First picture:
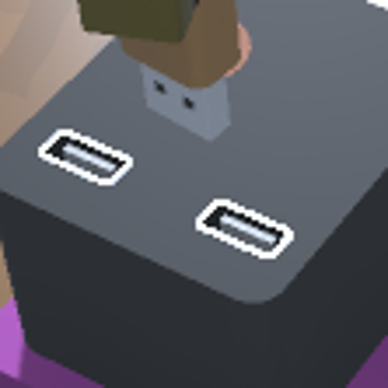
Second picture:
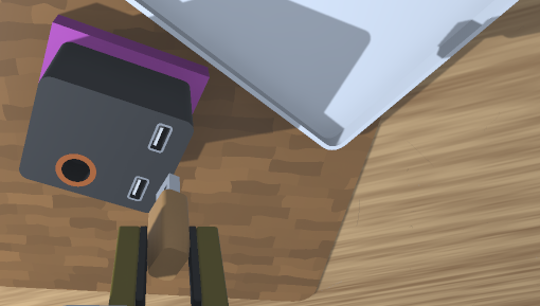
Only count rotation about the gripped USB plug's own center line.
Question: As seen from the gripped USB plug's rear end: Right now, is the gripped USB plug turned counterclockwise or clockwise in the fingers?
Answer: clockwise

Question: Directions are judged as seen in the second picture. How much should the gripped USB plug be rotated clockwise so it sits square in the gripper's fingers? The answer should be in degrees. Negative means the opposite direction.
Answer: -26

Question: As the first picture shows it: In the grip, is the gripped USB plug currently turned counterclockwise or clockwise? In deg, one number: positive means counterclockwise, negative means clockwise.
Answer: -26

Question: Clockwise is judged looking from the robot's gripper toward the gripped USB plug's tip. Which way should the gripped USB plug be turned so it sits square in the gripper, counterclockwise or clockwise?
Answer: counterclockwise
